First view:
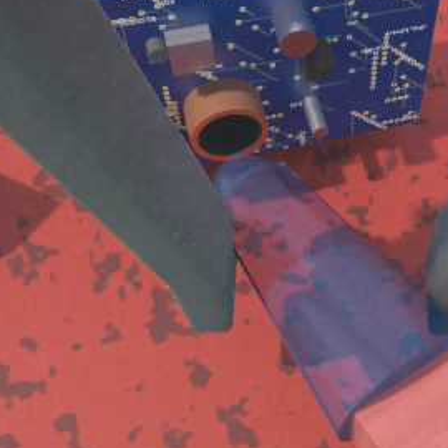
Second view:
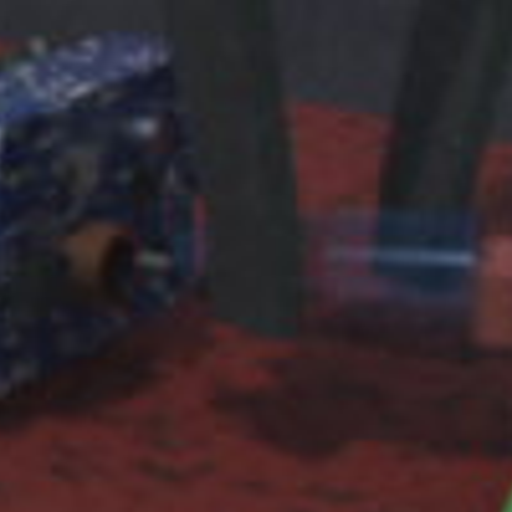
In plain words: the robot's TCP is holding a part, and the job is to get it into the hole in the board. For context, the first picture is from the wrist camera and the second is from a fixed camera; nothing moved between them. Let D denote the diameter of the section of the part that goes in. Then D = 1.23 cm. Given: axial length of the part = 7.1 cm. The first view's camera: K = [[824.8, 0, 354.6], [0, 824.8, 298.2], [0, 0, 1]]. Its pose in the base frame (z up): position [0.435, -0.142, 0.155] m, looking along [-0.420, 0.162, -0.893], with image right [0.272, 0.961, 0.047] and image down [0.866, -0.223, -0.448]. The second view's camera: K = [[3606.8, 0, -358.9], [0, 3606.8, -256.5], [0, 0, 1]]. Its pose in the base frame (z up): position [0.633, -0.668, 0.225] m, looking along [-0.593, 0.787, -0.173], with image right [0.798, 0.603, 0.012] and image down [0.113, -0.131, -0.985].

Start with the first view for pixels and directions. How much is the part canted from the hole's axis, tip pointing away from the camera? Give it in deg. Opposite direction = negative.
-1

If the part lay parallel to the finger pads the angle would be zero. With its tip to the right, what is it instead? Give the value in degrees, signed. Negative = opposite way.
-36

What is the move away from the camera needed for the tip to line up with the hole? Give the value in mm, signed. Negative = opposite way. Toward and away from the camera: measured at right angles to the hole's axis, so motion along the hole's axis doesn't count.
4.8

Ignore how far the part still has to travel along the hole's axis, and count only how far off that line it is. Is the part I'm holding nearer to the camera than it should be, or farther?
It's nearer than it should be.

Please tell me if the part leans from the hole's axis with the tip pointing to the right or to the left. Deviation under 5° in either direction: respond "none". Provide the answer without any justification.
left

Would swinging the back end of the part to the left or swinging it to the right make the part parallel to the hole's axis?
left
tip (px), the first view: (233, 169)
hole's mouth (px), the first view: (230, 136)
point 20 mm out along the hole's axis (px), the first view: (253, 222)
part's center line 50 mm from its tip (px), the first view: (400, 381)
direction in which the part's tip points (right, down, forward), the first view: [-0.59, -0.73, 0.34]
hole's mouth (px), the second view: (117, 270)
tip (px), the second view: (171, 259)
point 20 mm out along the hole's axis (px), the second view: (219, 293)
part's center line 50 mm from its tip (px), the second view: (466, 287)
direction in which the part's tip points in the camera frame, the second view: [-0.96, -0.05, 0.29]
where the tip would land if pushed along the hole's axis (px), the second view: (114, 246)
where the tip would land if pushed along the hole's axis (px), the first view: (220, 121)

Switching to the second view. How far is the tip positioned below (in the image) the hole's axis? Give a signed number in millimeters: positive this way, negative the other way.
-3.9

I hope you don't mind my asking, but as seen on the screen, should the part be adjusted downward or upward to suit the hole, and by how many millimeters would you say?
Downward, 3.9 mm
